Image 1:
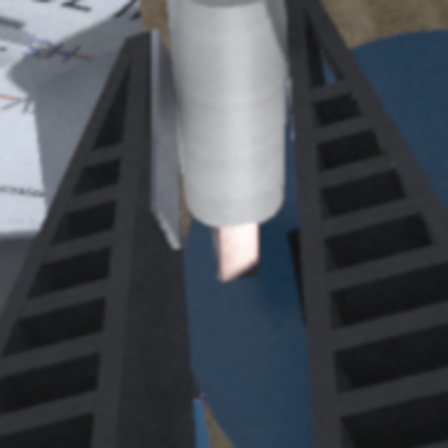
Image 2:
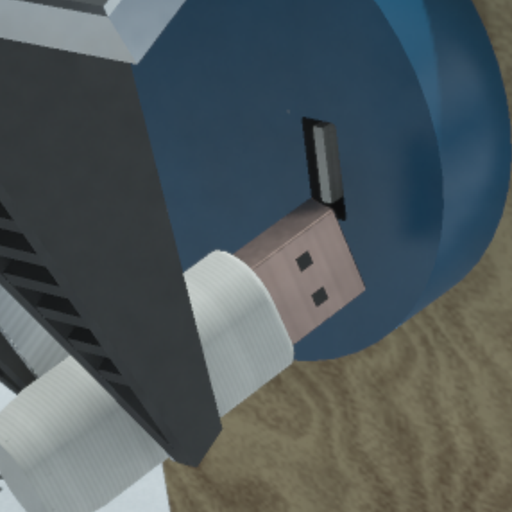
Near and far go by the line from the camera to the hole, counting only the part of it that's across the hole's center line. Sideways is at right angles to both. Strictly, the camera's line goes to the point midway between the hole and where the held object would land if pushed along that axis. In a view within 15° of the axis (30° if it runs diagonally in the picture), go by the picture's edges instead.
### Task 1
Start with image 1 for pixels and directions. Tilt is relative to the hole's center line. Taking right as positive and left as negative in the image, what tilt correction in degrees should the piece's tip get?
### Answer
13°
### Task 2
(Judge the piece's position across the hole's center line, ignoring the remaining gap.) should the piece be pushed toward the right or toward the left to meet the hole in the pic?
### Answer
toward the right
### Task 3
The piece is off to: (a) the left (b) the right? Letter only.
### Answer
a
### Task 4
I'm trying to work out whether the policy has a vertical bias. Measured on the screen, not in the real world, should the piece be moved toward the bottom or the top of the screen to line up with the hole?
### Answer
Bottom
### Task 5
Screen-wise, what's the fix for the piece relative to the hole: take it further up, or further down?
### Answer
Take it further down on the screen.
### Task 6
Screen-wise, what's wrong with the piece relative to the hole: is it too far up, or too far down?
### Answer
It's too far up on the screen.
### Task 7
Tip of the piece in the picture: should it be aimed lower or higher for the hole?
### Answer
higher
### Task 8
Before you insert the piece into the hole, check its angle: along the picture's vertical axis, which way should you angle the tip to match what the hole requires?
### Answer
Up
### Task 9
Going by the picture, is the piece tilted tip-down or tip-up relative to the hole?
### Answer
tip-down
